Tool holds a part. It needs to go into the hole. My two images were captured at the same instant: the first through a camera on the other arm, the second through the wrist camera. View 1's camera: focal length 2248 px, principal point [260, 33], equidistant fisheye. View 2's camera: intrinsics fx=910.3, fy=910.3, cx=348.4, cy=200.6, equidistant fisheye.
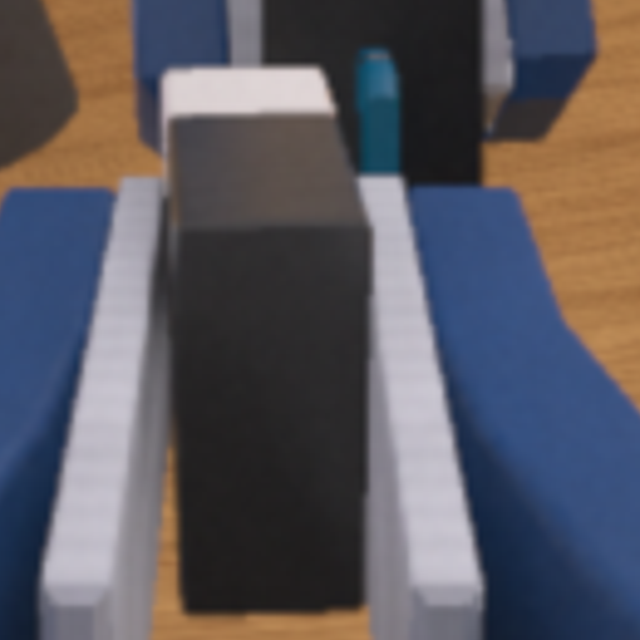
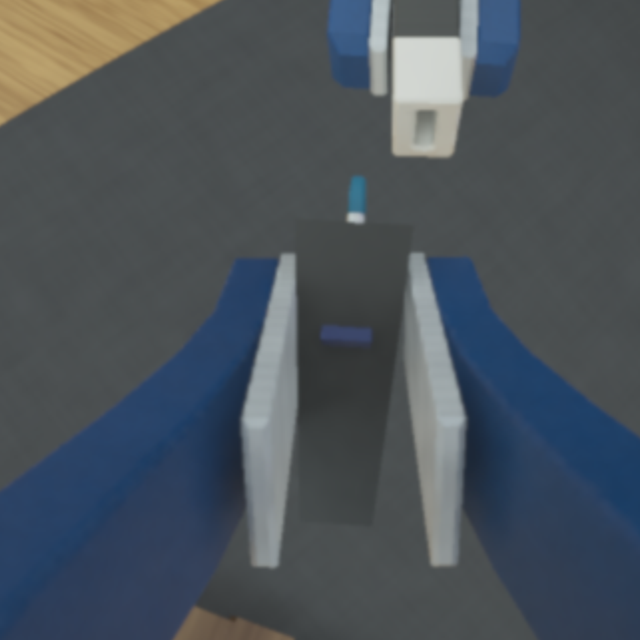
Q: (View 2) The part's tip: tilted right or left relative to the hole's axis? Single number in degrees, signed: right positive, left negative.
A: 2.4

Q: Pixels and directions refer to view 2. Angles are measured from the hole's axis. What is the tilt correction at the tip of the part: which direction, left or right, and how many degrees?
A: Left, 2.4°

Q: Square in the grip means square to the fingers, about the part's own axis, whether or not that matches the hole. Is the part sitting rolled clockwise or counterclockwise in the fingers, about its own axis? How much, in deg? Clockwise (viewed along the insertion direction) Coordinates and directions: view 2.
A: Counterclockwise, 0.4°

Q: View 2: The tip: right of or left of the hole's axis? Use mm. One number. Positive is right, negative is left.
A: -7.9

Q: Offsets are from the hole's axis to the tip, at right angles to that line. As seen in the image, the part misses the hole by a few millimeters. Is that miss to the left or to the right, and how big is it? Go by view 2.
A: To the left, 7.9 mm
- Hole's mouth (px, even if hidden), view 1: [242, 235]
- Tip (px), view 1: [384, 182]
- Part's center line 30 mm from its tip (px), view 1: [351, 55]
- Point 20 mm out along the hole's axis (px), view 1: [224, 126]
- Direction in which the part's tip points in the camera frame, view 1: [0.02, 0.22, -0.98]
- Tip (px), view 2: [358, 189]
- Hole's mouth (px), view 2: [425, 131]
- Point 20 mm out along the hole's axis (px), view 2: [425, 293]
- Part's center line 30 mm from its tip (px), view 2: [342, 446]
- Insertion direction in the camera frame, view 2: [0.02, -0.95, 0.31]
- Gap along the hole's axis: 7.6 mm
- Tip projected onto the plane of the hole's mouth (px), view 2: [359, 130]
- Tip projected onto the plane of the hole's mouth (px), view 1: [401, 227]
